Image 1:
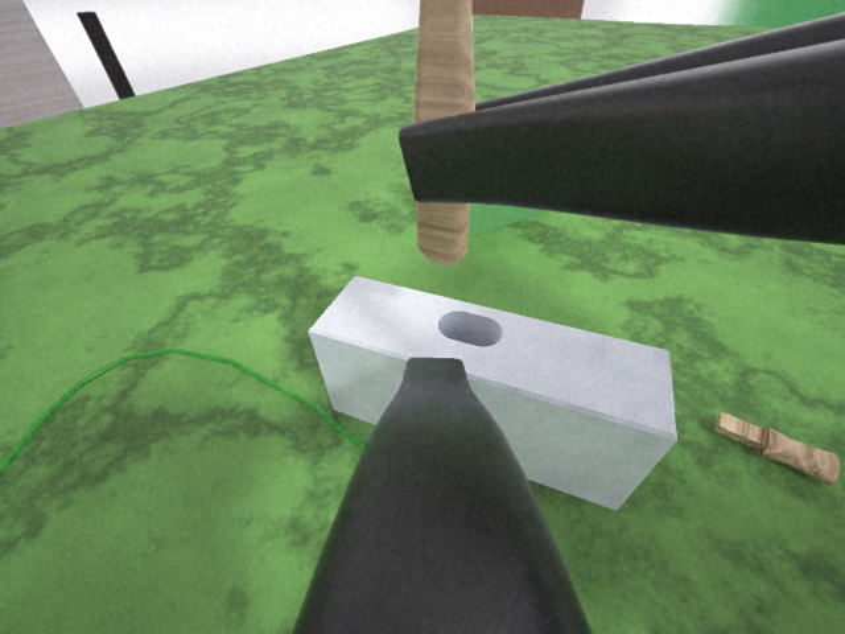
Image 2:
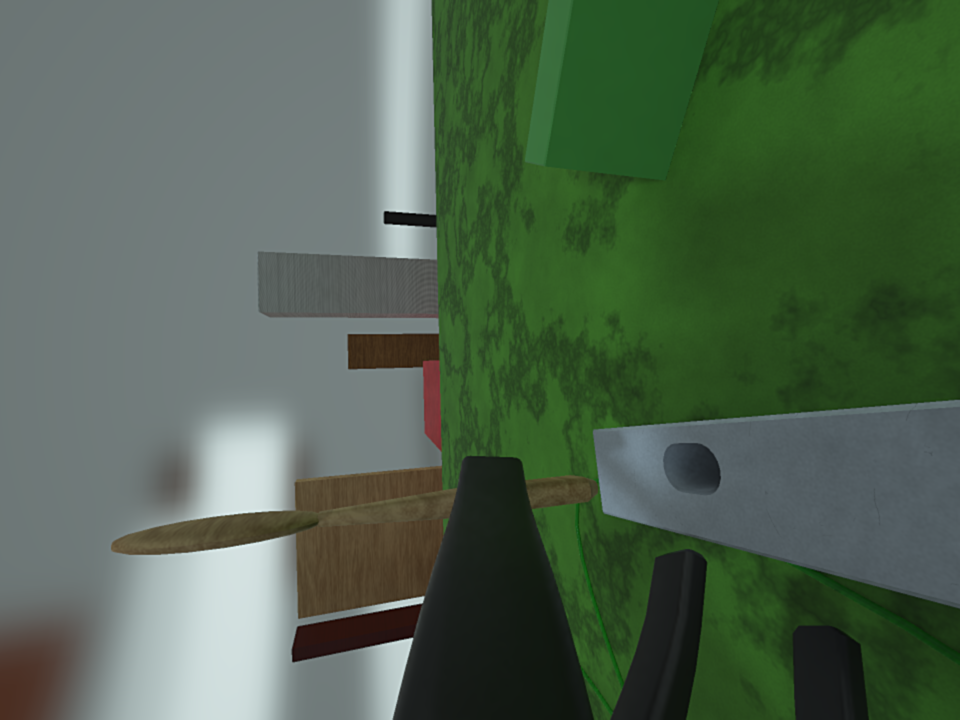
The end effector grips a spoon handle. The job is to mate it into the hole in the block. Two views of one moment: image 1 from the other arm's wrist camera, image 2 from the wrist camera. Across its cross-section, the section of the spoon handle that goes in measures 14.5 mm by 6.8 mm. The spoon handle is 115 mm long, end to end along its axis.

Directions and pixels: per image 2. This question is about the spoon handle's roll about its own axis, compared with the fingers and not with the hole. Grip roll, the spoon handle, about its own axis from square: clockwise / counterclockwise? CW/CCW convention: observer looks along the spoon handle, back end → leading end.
counterclockwise
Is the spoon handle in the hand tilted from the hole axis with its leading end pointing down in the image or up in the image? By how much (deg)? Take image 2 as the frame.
0°
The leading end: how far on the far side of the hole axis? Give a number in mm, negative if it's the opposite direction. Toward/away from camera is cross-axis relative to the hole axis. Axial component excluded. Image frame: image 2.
+10
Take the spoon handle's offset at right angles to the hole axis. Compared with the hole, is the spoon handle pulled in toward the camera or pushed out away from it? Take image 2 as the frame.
Pushed out
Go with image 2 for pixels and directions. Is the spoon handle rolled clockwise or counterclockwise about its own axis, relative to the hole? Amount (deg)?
0°
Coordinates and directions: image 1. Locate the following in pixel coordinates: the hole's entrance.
(469, 327)
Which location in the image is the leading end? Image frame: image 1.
(441, 260)
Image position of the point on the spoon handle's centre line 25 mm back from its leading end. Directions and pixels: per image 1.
(443, 175)
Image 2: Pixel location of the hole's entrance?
(689, 468)
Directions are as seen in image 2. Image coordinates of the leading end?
(590, 486)
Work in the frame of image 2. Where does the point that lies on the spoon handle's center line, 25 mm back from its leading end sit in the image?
(509, 496)
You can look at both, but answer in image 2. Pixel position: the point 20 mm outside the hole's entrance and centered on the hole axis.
(630, 475)
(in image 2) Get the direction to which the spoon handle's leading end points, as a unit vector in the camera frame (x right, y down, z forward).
[0.96, -0.02, 0.28]
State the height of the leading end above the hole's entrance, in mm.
27
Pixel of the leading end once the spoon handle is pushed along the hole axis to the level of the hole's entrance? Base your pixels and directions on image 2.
(668, 477)
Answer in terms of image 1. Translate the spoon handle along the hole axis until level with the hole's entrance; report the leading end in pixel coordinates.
(440, 327)
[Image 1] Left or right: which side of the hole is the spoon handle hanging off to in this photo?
left
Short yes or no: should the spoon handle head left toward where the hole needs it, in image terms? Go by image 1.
No
